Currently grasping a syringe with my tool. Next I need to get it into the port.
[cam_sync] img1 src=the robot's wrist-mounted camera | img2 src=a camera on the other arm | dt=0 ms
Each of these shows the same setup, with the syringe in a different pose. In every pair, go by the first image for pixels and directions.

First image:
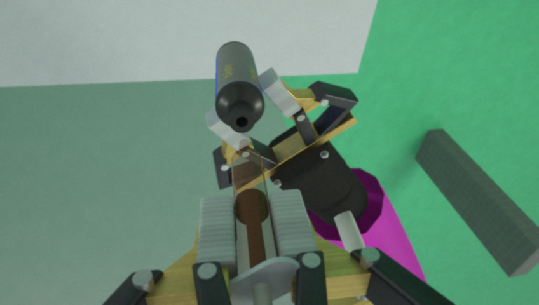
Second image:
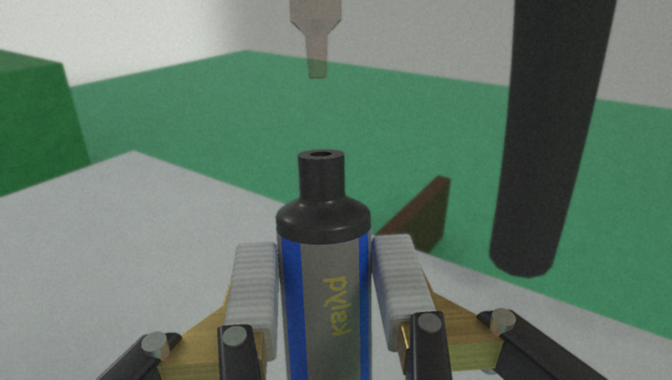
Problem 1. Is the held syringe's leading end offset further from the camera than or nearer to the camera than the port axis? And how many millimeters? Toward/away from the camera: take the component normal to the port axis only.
0.0 mm

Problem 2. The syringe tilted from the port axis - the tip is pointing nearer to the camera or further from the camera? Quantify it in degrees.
0 degrees

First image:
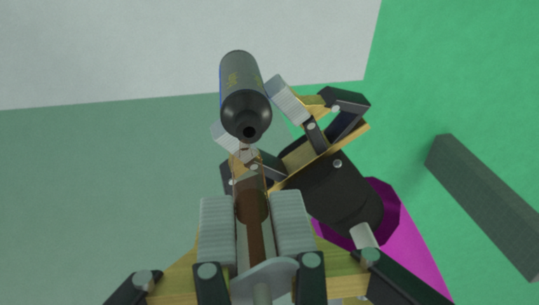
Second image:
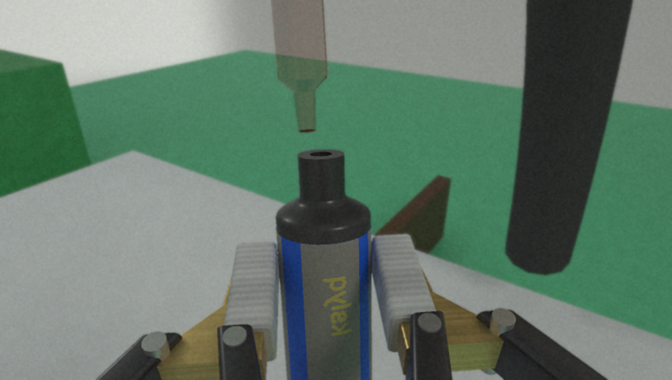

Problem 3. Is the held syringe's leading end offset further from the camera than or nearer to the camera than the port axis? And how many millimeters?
further, 1.5 mm

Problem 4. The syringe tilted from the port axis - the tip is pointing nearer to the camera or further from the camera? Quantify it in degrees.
nearer, 2 degrees
